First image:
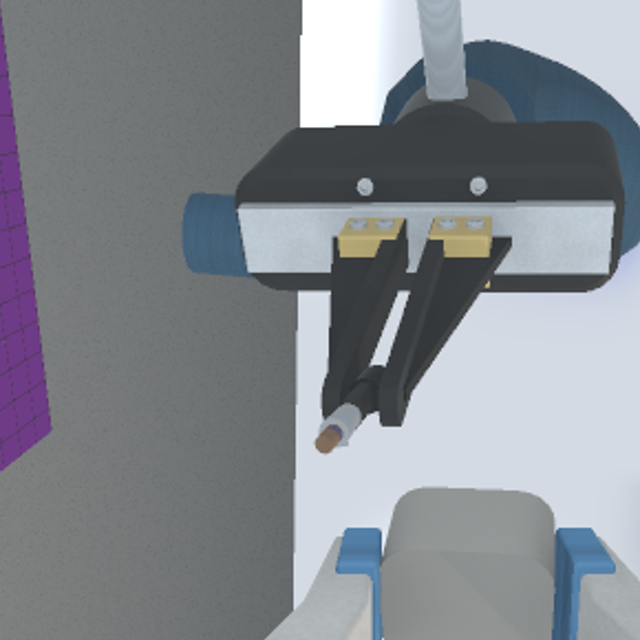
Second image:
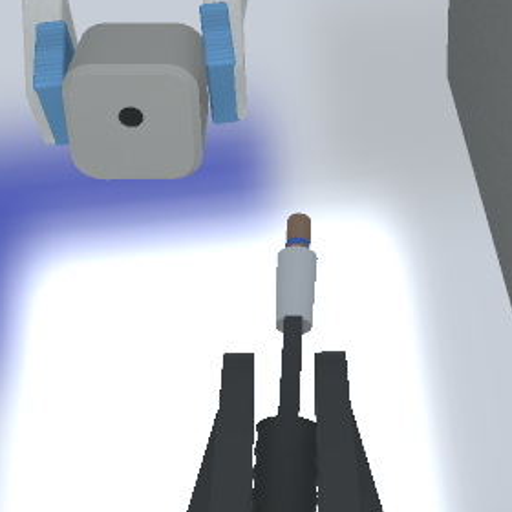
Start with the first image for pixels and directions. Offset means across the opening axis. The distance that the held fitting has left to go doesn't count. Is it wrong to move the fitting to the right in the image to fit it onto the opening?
No
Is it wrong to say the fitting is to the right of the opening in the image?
Yes
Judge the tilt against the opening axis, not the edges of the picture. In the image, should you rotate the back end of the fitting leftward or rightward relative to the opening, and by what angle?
Leftward, 7°
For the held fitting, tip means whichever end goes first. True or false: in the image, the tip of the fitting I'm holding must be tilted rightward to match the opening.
True
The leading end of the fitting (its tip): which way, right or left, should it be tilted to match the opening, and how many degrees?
Right, 7°
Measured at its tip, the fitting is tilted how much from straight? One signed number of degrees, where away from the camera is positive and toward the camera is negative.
-12°
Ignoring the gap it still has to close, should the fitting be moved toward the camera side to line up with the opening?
Yes
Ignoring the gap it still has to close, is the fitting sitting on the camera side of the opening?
No
